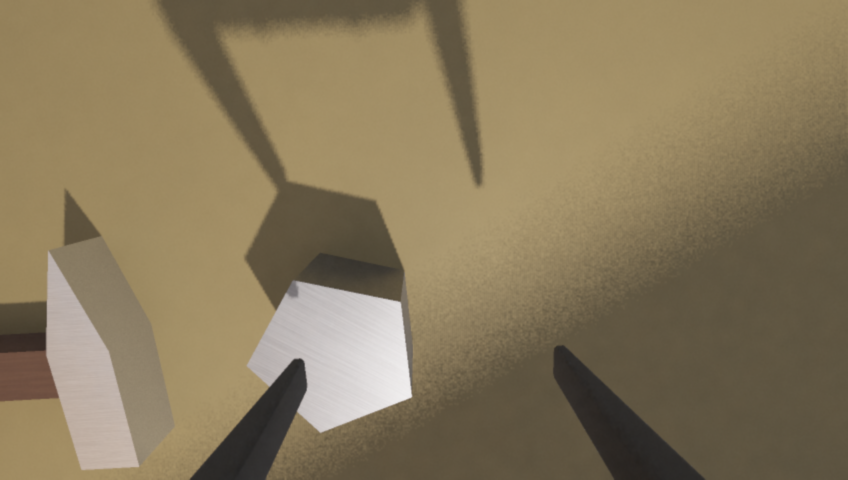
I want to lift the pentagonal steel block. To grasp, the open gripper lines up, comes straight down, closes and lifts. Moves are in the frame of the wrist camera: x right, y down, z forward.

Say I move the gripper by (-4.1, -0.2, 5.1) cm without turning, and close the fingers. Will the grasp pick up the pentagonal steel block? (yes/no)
yes

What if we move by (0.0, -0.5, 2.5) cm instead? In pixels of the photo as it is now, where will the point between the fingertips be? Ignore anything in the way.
(428, 333)

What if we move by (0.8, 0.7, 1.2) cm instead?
(450, 374)

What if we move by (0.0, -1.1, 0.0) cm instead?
(429, 334)

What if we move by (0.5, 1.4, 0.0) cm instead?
(445, 409)

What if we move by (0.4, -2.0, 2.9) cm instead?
(438, 295)

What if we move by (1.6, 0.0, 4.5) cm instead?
(463, 333)

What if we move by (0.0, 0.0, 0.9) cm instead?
(429, 358)

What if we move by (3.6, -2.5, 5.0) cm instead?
(507, 276)
